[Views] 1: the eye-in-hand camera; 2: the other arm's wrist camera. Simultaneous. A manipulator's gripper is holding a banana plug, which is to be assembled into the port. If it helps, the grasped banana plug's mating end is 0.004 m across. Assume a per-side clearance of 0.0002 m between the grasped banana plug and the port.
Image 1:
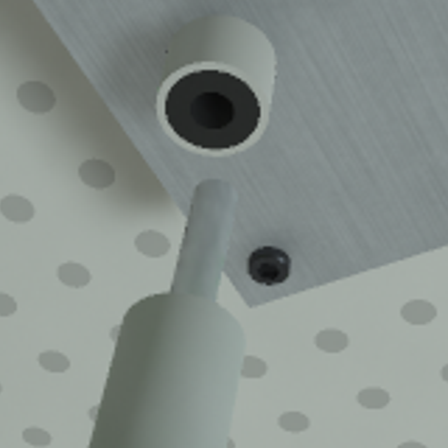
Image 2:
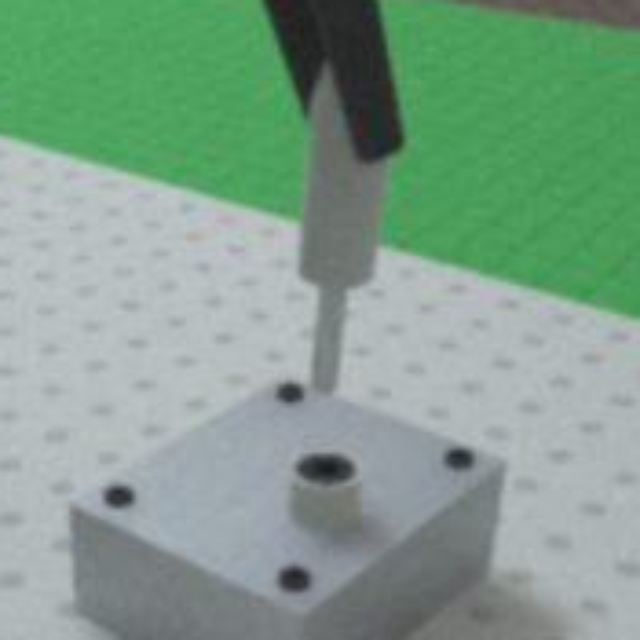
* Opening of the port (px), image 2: x=325, y=469
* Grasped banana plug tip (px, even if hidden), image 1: x=216, y=191
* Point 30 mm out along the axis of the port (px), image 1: x=169, y=334
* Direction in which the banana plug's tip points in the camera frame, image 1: [0.19, -0.79, 0.58]
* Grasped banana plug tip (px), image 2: x=323, y=390
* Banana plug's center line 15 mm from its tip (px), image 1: x=189, y=311
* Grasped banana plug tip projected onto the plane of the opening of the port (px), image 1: x=231, y=109
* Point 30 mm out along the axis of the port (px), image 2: x=337, y=276
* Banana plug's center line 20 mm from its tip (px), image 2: x=336, y=258
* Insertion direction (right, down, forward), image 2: [0.01, 0.78, 0.62]
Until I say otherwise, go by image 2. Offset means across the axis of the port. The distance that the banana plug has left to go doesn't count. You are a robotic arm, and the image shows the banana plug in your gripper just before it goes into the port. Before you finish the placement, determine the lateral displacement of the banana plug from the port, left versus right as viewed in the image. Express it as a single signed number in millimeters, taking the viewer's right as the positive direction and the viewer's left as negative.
-1 mm
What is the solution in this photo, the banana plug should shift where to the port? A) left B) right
B
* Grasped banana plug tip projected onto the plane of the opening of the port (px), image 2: x=318, y=463
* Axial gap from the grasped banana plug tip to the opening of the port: 12 mm
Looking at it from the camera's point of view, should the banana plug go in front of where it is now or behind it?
front
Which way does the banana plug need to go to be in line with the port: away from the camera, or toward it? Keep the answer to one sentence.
It needs to go toward the camera.
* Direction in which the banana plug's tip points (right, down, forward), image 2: [-0.03, 0.77, 0.64]
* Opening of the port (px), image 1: x=212, y=110
